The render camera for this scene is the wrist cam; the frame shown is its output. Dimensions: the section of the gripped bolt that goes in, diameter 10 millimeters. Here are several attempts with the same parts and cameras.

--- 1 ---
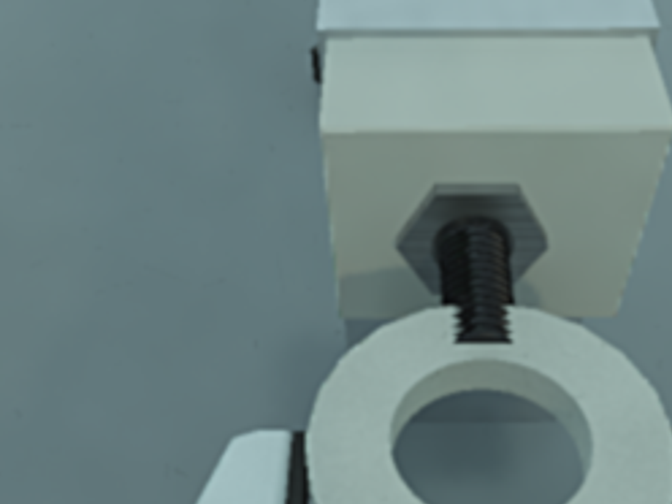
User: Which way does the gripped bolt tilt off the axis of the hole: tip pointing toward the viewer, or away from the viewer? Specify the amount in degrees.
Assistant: 0 deg
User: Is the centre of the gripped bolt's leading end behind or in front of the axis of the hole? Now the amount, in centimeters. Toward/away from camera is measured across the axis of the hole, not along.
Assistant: 0.01 cm in front
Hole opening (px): [472, 247]
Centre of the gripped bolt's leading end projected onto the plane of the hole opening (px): [473, 247]
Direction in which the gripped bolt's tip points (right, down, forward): [0.00, -0.82, 0.57]

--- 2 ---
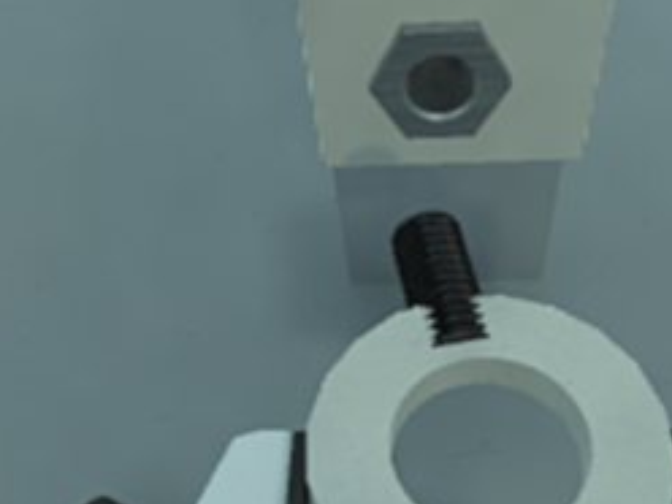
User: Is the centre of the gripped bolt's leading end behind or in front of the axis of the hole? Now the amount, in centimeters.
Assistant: 0.13 cm behind
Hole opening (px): [440, 88]
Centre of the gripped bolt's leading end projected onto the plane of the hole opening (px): [421, 96]
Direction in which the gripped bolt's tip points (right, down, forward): [-0.20, -0.86, 0.46]

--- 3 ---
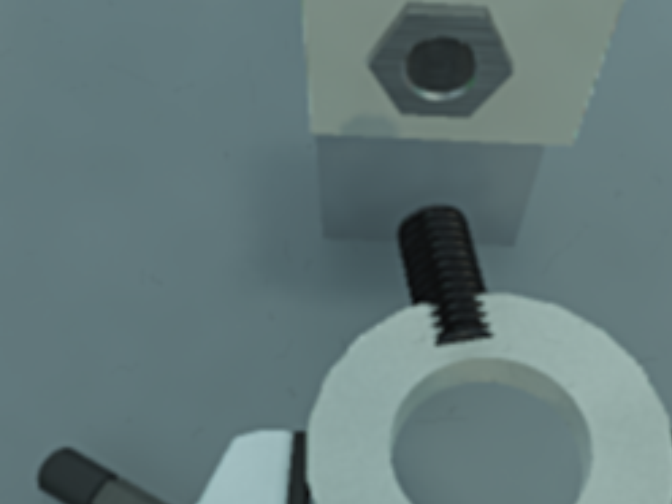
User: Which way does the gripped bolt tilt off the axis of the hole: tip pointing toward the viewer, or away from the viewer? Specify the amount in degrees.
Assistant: 3 deg away
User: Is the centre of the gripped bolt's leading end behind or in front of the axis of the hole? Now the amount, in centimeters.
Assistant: 0.04 cm behind
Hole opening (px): [440, 69]
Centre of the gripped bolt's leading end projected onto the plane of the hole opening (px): [430, 71]
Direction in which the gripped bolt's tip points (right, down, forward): [-0.18, -0.89, 0.43]

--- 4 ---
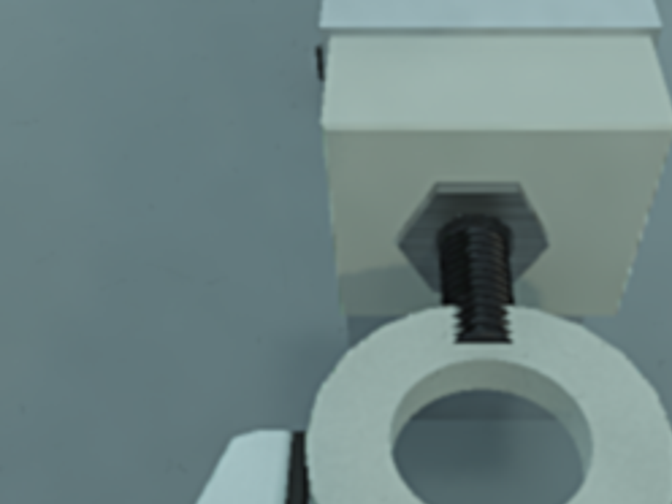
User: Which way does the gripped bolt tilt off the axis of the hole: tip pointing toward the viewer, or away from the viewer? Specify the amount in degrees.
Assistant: 0 deg
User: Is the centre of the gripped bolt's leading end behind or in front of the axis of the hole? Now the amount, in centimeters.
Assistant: 0.03 cm in front
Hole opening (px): [473, 245]
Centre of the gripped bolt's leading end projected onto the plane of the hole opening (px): [473, 244]
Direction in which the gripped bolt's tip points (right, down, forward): [0.00, -0.82, 0.57]

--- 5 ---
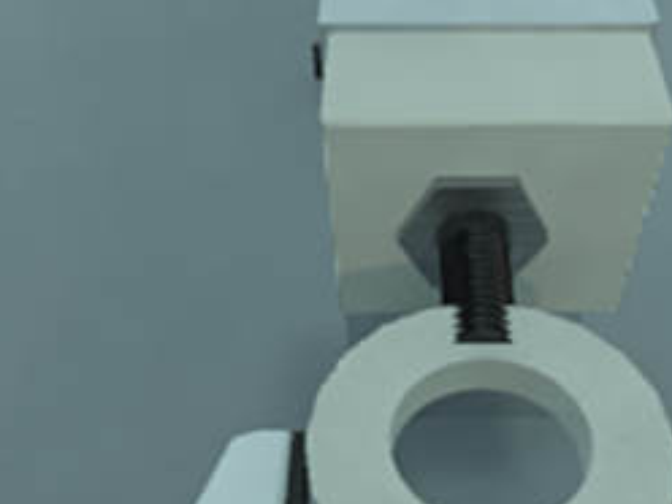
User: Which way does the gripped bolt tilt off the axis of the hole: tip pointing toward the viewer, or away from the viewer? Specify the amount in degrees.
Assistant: 0 deg
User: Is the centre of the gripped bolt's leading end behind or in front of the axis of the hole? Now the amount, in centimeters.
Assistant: 0.00 cm
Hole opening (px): [472, 241]
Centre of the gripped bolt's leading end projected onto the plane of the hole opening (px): [472, 241]
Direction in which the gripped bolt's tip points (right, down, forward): [0.00, -0.82, 0.57]

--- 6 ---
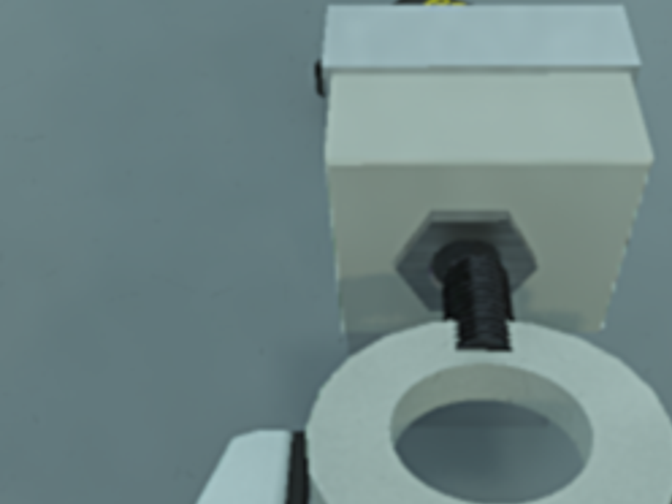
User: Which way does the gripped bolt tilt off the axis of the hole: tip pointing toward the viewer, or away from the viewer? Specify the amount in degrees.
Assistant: 11 deg away
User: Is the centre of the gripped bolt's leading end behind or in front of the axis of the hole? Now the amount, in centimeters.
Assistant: 0.16 cm in front
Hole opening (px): [466, 268]
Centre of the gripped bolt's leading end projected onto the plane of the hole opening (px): [473, 260]
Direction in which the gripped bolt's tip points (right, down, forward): [0.02, -0.70, 0.72]

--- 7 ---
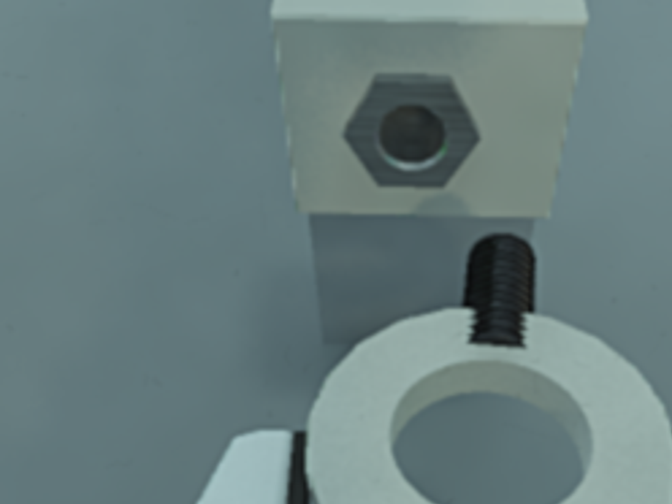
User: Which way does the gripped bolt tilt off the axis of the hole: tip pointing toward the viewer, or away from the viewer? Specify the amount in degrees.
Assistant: 3 deg away
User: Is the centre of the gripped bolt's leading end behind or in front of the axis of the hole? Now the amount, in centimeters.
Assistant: 0.40 cm behind
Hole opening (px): [411, 138]
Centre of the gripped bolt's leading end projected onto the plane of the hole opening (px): [494, 156]
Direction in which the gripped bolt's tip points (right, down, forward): [0.12, -0.78, 0.61]

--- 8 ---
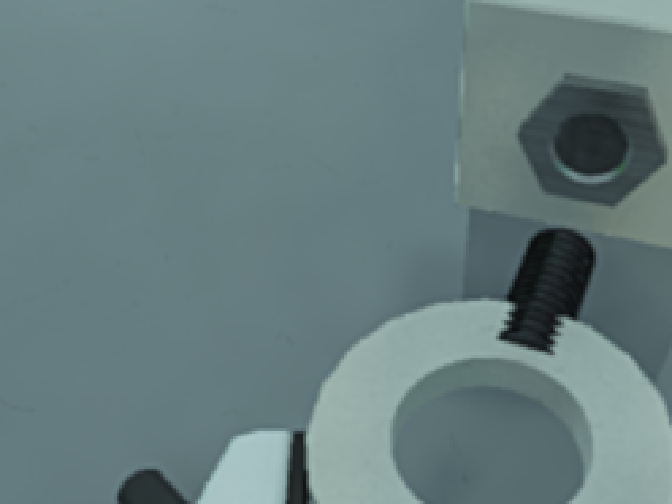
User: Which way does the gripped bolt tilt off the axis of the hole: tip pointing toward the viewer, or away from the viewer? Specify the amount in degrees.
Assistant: 0 deg
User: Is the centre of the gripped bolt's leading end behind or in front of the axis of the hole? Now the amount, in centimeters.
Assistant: 0.53 cm behind
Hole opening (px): [589, 148]
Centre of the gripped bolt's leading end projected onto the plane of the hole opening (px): [583, 178]
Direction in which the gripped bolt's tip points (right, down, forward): [0.35, -0.79, 0.51]
